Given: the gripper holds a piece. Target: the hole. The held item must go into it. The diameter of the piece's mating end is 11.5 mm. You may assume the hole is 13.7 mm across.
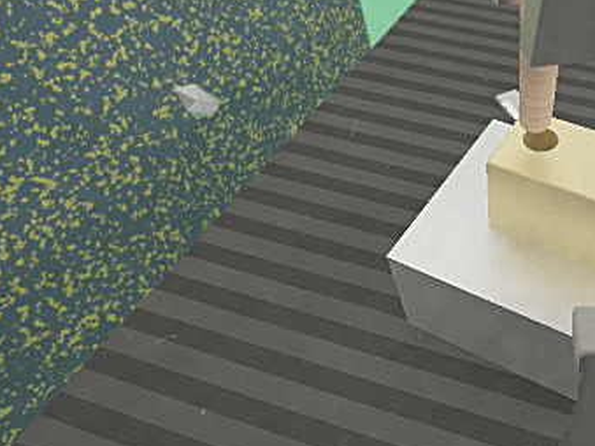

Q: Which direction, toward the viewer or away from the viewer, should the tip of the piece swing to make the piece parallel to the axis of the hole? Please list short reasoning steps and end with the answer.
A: If it were straight, the piece would be seen about 50° from end-on
It's seen about 32° from end-on
Its back end leans 50 - 32 = 18° toward the viewer, so its tip points away from the viewer
=> toward
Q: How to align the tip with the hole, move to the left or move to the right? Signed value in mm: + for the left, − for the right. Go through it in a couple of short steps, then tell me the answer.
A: Tip at x=534, y=120, hole at x=540, y=139
Gap along the axis ≈ 9.6 mm
Pushed straight in, it lands at x=533, y=141
Its miss has a component of 6.7 px to the left
Scale that way ≈ 2.7 px/mm
Offset = 6.7 / 2.7 = 2.5 mm
=> -2.5
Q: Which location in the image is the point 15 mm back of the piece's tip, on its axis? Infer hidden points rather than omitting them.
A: x=536, y=96
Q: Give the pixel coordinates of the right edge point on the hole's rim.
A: x=558, y=140
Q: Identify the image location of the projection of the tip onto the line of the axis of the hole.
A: x=542, y=119
